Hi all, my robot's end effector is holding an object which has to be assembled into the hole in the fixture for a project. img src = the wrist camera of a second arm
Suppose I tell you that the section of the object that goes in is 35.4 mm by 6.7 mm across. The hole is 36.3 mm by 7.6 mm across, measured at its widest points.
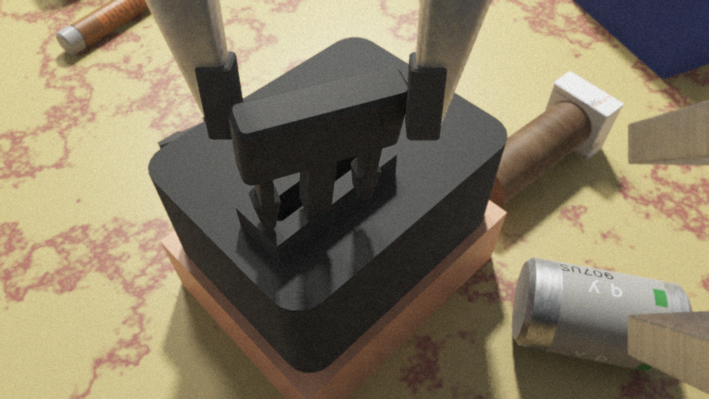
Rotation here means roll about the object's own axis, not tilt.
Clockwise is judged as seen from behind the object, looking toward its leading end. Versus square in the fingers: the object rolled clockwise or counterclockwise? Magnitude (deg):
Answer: 23° counterclockwise
